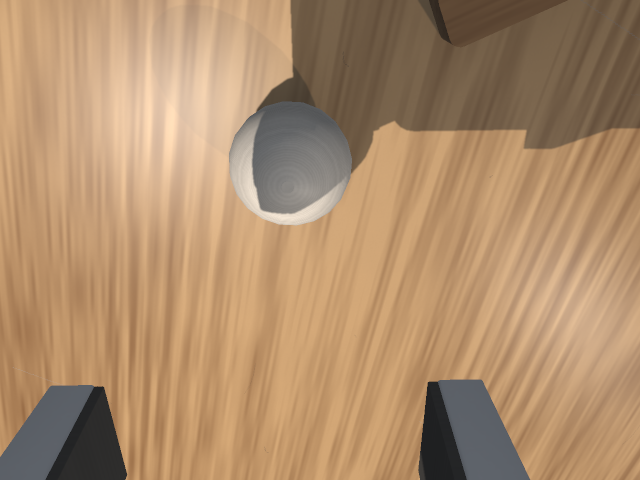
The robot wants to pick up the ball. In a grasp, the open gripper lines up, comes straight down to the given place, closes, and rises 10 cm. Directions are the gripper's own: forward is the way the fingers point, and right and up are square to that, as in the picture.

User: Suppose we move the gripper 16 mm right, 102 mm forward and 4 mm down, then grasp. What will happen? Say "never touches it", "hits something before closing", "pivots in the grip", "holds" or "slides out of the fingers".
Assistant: hits something before closing

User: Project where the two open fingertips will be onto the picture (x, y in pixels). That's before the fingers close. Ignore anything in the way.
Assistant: (254, 223) and (414, 220)
